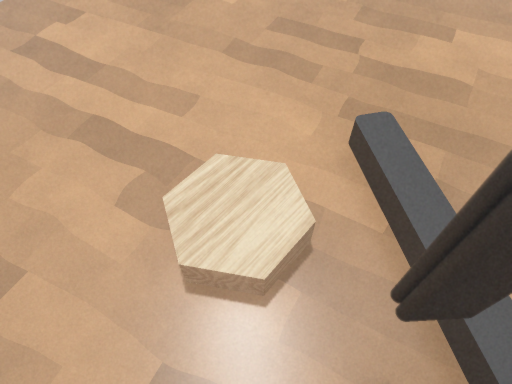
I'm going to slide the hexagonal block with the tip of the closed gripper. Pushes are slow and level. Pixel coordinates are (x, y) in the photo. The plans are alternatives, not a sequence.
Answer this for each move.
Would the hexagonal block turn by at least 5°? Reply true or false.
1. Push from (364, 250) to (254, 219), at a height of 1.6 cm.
false
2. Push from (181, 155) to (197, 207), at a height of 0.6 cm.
true
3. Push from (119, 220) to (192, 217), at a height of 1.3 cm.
false
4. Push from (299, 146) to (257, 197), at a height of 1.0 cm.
false
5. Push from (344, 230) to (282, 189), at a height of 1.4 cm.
true
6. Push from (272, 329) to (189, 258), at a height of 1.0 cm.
true
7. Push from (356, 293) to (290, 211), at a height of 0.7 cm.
true
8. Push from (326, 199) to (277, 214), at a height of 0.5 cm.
false
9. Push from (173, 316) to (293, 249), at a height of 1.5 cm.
true
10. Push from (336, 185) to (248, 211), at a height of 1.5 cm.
false
